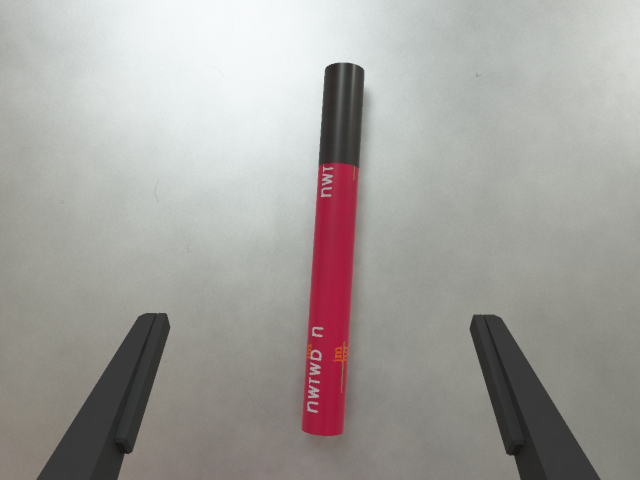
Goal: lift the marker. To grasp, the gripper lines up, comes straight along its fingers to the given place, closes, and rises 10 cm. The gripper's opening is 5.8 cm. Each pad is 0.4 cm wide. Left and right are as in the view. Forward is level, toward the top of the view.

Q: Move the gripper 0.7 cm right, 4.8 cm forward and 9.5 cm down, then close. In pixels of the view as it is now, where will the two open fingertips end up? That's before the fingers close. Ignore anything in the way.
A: [264, 182] and [413, 183]

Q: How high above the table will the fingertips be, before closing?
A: 1.0 cm

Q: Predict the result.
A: It's held firmly, and lifts cleanly.

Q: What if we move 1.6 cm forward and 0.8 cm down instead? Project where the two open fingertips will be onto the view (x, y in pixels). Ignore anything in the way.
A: [183, 239] and [456, 241]

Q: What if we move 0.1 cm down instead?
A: [171, 318] and [468, 320]

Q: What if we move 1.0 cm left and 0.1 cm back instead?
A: [115, 326] and [417, 327]

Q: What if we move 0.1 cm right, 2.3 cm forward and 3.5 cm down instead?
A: [212, 225] and [431, 226]

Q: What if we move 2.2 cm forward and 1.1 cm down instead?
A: [187, 217] and [452, 218]

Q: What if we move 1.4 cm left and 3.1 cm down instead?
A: [149, 313] and [378, 314]

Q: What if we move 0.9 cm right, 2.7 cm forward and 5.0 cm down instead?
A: [251, 219] and [447, 220]

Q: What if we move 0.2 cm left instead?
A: [160, 319] and [461, 320]
